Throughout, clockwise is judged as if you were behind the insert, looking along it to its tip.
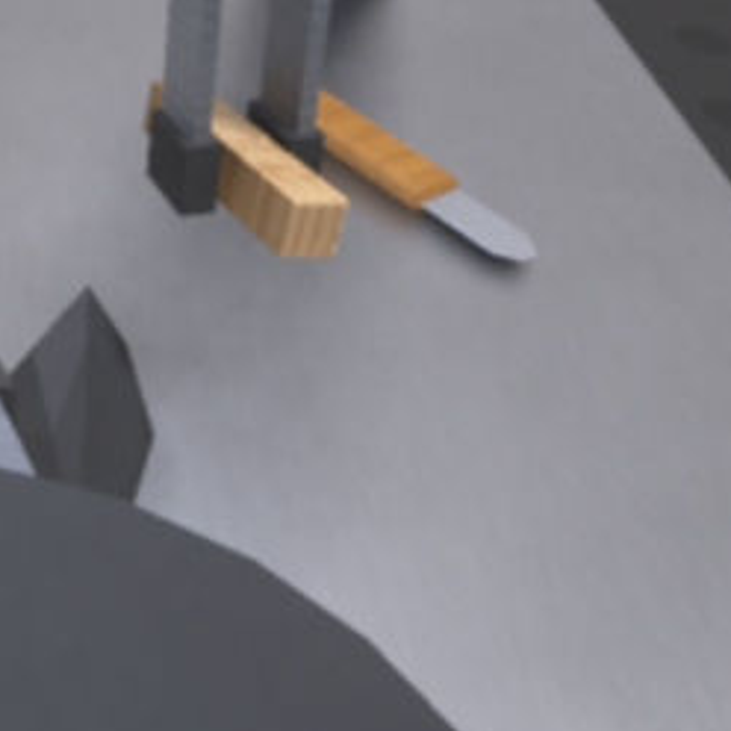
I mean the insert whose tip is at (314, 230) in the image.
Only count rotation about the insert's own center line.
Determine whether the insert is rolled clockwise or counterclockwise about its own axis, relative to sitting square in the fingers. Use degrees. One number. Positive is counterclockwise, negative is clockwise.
8
